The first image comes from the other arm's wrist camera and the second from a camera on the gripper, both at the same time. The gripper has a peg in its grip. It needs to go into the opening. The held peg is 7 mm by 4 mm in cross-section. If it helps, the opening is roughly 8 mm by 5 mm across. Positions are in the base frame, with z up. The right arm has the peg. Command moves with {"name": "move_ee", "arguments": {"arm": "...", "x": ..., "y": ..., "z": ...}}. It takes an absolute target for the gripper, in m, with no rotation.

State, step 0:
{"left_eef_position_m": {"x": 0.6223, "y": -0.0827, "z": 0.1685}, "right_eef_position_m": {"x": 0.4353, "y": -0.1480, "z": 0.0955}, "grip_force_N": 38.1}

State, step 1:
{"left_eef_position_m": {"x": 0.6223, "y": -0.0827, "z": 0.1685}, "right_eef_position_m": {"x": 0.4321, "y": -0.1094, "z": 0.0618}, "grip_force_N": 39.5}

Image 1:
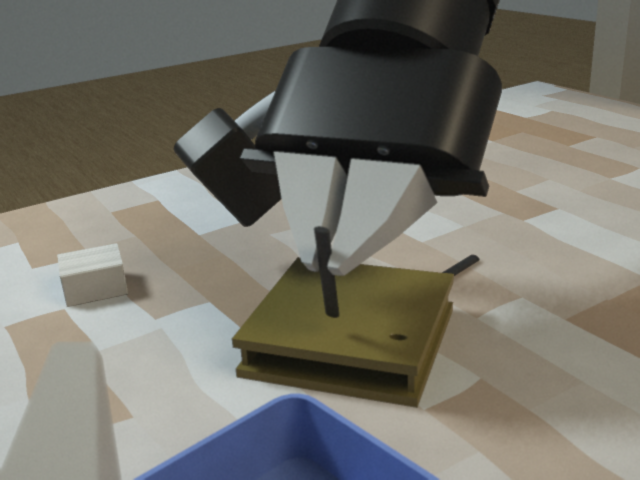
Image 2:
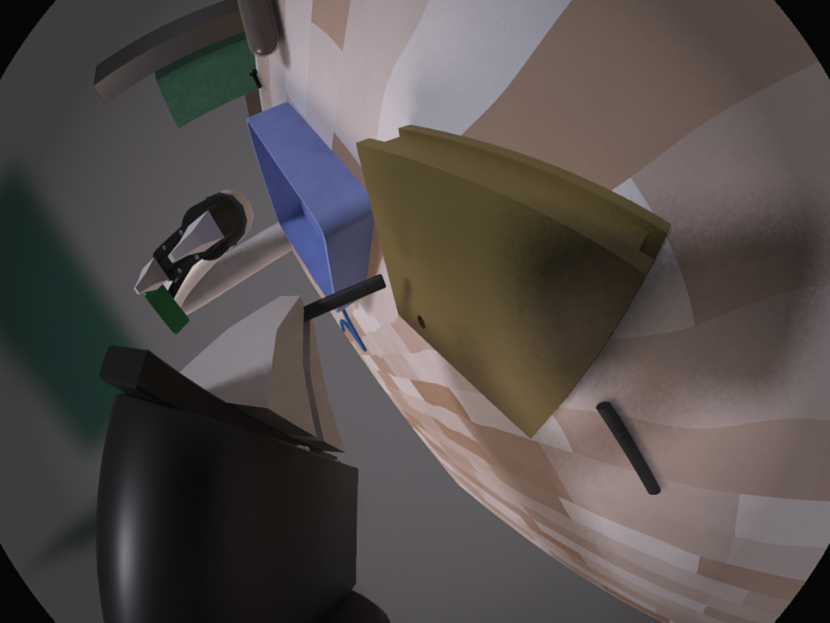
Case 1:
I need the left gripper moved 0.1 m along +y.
{"name": "move_ee", "arguments": {"arm": "left", "x": 0.6223, "y": 0.0173, "z": 0.1685}}
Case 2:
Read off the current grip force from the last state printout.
39.5 N
